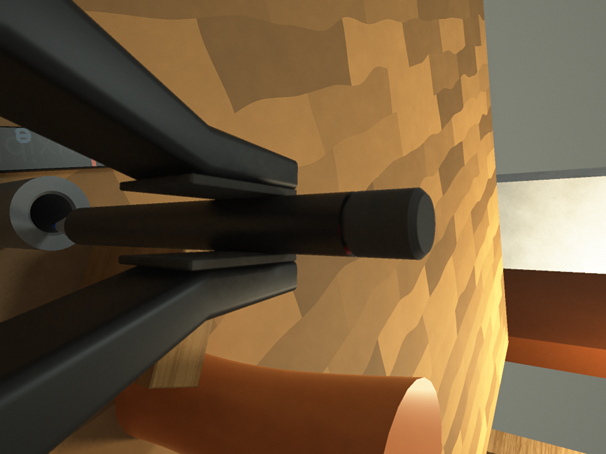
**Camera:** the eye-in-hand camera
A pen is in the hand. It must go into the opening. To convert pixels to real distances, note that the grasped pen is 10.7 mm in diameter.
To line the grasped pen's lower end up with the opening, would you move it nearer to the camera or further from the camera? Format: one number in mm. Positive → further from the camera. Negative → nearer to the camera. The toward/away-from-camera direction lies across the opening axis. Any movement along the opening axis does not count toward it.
0

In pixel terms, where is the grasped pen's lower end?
(53,226)

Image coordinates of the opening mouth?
(53,213)

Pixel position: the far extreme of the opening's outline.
(74,213)

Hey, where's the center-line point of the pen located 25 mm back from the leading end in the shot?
(95,226)

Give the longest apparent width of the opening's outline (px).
43 px

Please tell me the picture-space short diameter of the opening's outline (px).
39 px

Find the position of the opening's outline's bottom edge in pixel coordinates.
(54,233)

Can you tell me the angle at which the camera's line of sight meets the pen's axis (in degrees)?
23°

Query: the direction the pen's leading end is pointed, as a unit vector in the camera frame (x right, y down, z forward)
[-0.82, 0.00, 0.57]

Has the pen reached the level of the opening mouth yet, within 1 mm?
Yes

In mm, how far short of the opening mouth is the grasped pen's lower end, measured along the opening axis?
0 mm

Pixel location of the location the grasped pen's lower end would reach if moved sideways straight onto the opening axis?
(53,213)

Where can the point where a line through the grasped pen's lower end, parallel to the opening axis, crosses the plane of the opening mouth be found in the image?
(53,226)
